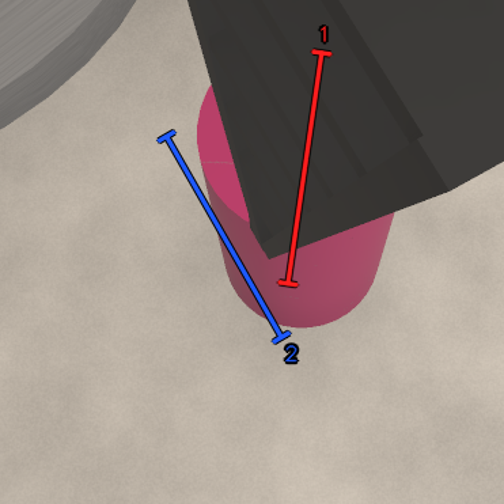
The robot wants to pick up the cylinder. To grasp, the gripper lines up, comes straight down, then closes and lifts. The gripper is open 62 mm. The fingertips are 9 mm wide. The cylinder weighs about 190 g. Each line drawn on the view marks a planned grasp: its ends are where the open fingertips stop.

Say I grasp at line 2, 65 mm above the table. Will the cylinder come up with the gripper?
No.
